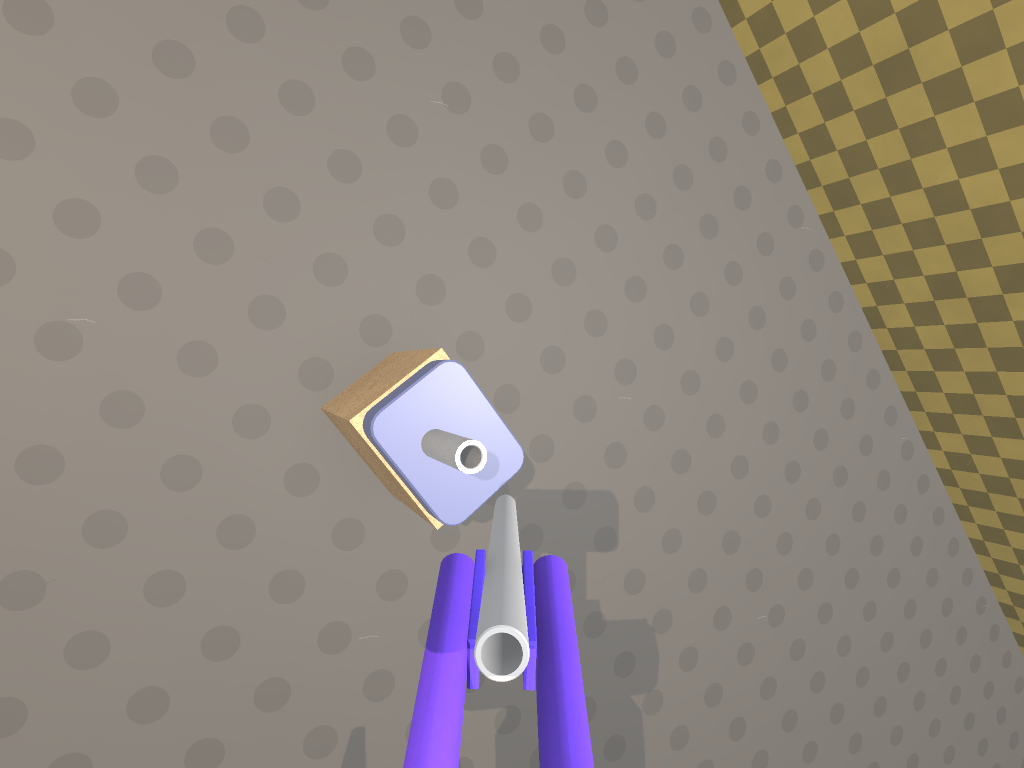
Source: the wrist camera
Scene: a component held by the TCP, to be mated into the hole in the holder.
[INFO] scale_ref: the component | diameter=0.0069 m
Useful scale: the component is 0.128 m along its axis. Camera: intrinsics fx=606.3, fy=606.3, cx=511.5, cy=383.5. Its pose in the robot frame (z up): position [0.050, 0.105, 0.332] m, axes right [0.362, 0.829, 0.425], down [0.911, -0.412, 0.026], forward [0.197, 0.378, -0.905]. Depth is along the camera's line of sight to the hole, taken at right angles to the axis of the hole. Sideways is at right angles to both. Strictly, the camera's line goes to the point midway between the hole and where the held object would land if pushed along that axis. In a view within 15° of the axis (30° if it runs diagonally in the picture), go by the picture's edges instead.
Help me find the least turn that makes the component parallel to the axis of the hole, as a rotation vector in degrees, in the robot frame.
[-21, 15, 0]

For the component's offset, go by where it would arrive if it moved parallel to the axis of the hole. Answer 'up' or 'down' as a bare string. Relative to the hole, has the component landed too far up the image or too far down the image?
down

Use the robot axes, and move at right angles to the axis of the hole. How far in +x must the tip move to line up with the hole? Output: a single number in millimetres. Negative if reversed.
-17

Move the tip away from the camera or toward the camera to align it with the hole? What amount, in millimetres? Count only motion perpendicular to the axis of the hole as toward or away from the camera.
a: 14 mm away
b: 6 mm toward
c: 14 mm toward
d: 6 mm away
c

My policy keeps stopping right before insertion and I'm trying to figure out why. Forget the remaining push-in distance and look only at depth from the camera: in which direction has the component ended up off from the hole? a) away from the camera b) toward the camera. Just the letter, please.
a

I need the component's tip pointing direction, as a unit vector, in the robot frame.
[0.25, 0.35, -0.90]
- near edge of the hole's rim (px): (461,452)
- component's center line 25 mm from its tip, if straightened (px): (540,522)
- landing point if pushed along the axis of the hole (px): (494,499)
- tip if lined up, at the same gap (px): (481,460)
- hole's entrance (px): (471,456)
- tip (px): (505,505)

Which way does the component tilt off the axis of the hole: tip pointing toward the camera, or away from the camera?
away

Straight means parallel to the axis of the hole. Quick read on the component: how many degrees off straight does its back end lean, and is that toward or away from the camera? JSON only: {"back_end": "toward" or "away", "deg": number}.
{"back_end": "toward", "deg": 24.5}

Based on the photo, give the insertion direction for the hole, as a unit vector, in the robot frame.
[0.00, 0.00, -1.00]
